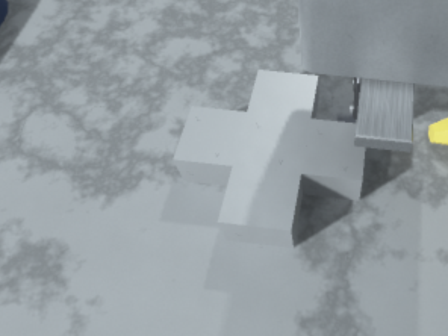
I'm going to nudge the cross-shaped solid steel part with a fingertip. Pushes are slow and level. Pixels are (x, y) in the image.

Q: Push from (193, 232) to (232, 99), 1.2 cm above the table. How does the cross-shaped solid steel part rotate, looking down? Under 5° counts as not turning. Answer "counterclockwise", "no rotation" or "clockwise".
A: clockwise

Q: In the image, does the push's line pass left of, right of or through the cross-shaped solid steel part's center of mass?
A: Left of it

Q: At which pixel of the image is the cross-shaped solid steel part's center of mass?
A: (274, 153)
